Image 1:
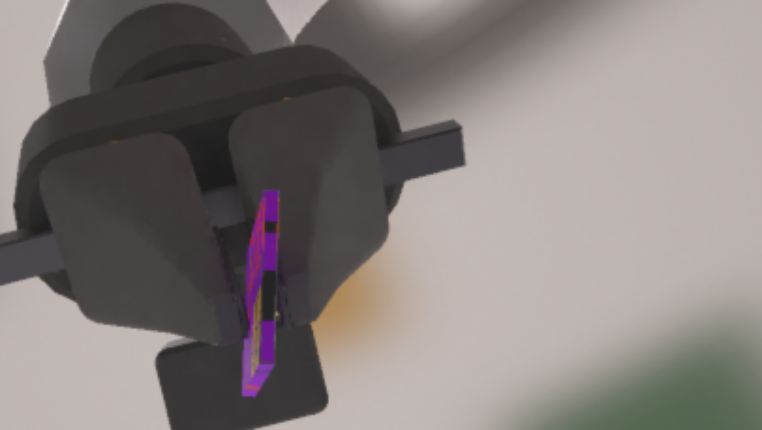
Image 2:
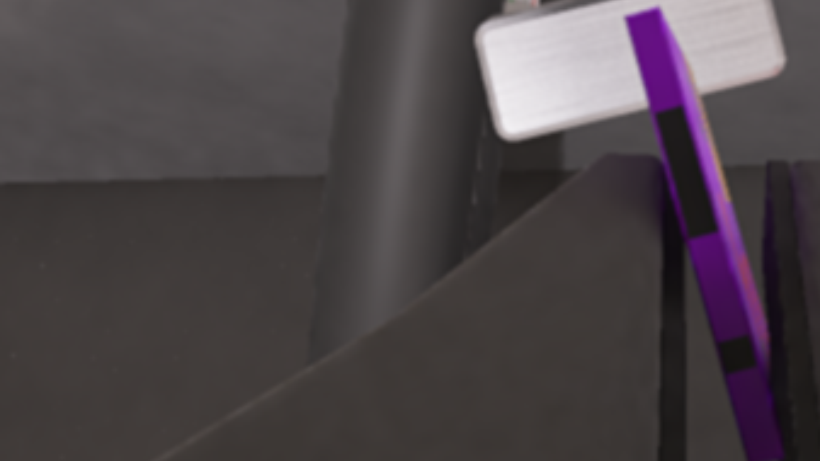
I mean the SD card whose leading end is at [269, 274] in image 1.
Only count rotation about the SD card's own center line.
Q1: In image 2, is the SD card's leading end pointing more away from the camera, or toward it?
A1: away
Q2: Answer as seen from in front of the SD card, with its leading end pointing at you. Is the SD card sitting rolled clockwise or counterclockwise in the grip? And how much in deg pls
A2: clockwise, 17 deg
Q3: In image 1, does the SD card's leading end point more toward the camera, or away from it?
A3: toward
